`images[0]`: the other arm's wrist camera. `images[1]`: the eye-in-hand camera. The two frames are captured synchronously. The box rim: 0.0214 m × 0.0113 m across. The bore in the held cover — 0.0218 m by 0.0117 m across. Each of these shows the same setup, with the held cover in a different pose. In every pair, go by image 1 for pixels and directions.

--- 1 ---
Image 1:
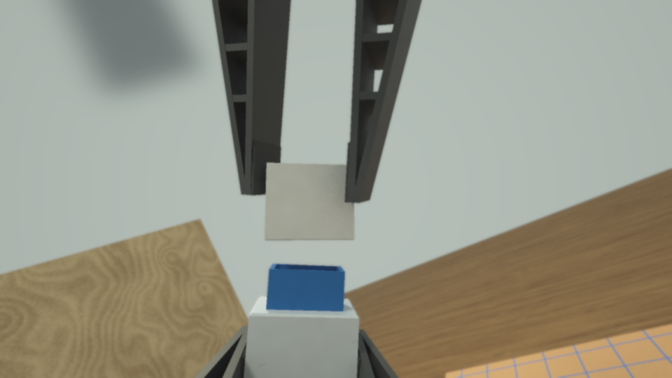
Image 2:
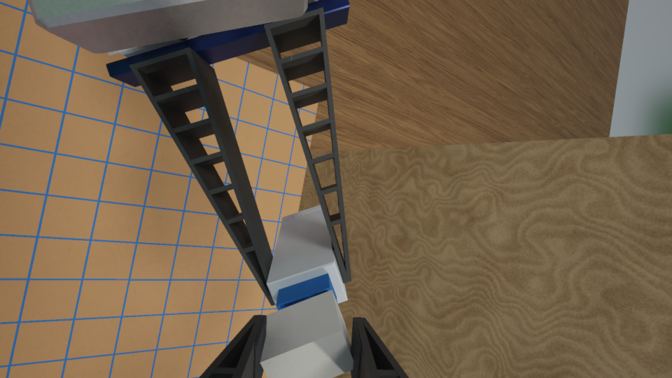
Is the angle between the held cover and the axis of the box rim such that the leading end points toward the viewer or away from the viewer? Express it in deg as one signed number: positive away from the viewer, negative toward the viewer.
-2

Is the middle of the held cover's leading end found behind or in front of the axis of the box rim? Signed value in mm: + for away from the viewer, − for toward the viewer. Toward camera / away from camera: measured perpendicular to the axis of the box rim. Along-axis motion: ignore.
-2

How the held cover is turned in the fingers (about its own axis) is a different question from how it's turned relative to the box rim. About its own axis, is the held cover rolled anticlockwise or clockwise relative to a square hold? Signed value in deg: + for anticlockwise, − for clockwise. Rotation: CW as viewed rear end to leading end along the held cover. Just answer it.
+22

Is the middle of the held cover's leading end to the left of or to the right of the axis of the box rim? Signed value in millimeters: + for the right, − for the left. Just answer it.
0

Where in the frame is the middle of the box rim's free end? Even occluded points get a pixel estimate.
[307, 267]

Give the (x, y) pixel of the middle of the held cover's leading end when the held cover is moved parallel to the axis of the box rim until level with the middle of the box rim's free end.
[307, 268]

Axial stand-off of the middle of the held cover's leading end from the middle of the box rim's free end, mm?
8 mm

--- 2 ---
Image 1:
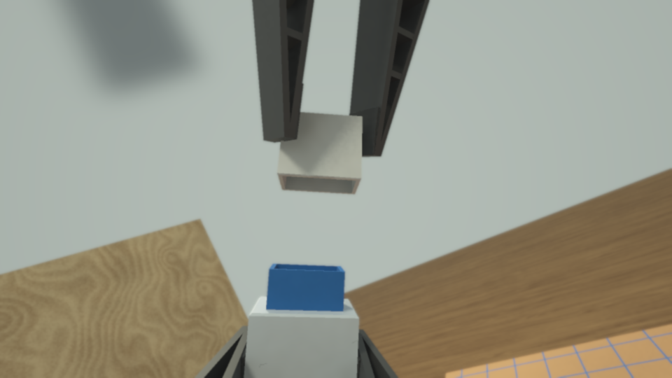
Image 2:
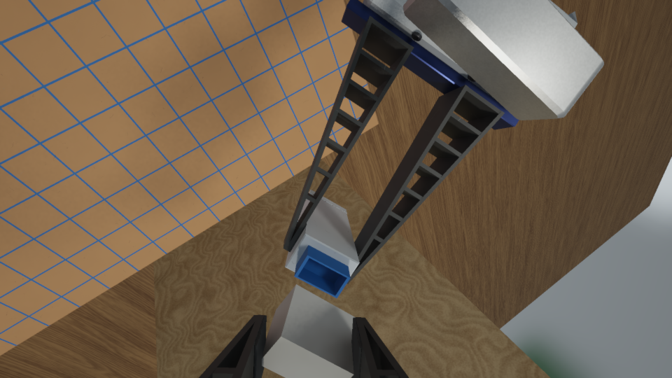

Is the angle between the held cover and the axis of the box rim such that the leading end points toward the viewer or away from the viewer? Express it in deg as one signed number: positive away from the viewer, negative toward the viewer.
-14

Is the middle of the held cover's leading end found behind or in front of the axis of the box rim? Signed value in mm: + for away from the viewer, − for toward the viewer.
+1

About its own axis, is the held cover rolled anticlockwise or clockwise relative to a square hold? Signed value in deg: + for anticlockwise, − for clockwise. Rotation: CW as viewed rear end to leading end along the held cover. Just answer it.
-29

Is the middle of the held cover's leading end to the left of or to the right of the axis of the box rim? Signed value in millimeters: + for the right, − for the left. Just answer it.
+2

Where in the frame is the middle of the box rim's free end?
[307, 267]

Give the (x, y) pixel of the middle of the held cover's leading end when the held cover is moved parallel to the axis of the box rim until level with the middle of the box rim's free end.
[314, 267]

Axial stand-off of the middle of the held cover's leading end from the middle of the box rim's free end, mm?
25 mm
